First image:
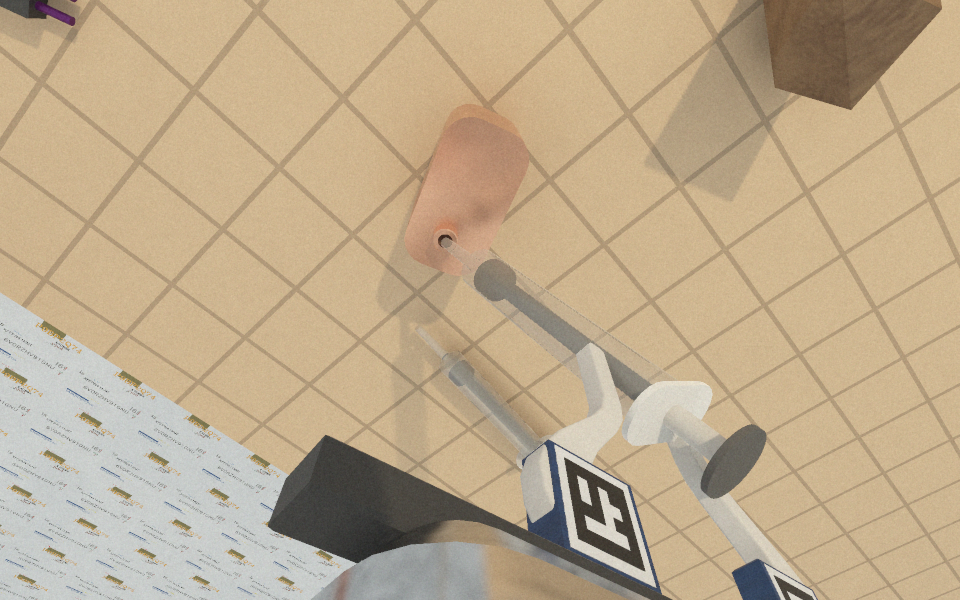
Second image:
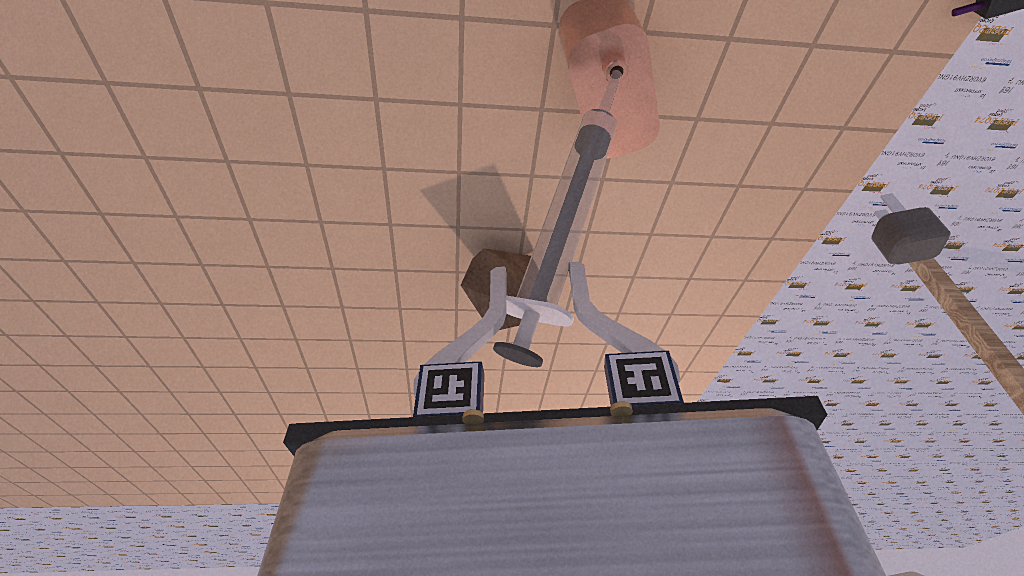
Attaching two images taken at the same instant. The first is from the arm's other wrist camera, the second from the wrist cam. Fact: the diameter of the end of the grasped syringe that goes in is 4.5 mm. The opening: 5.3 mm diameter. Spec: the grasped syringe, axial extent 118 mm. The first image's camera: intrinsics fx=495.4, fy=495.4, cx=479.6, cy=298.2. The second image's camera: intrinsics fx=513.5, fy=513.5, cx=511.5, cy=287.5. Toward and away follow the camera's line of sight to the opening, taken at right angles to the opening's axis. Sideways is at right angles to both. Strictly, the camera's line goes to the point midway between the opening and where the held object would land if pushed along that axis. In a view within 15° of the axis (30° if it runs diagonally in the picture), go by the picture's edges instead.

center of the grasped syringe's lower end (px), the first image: [445, 242]
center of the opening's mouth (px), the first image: [445, 241]
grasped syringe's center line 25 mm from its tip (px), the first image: [480, 269]
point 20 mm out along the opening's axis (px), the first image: [442, 264]
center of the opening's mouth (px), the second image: [616, 72]
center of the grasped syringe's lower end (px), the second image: [616, 73]
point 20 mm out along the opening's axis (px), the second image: [626, 99]
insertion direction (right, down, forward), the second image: [-0.05, -0.76, 0.65]
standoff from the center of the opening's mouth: 1.1 mm
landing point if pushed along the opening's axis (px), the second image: [616, 72]
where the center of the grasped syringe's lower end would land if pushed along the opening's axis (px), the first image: [445, 241]

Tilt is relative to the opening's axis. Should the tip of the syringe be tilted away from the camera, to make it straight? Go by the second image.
Yes

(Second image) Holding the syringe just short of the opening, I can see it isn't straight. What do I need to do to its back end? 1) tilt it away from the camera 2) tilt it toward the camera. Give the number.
2

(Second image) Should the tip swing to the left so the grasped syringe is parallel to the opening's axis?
yes

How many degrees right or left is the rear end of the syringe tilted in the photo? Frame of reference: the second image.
28° left.

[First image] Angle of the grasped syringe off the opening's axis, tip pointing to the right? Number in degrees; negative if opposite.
-29

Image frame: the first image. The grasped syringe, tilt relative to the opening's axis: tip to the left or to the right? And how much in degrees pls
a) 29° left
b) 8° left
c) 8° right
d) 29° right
a
